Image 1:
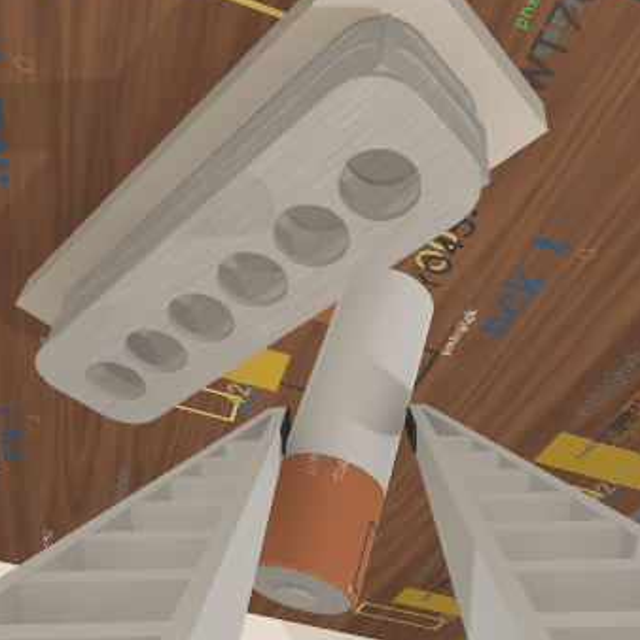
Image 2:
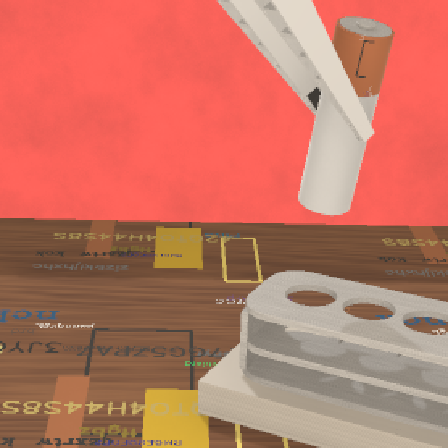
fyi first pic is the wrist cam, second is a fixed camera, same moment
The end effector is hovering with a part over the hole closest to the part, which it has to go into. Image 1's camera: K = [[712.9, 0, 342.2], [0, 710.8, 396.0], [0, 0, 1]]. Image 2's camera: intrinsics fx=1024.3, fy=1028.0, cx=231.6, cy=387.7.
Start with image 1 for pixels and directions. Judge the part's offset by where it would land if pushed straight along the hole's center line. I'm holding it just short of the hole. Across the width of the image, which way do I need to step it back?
To the left.
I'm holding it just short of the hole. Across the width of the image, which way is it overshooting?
To the right.
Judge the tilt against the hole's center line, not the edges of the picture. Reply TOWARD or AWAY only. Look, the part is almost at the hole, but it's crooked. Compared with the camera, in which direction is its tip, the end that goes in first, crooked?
TOWARD
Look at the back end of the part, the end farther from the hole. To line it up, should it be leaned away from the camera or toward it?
Toward it
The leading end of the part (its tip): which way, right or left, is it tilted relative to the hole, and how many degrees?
Right, 10°
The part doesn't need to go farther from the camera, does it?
No, it doesn't.
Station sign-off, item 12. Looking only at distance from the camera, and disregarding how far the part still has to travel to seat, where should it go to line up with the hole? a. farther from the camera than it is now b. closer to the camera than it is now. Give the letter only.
b
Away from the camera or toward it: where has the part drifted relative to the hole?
Away from it
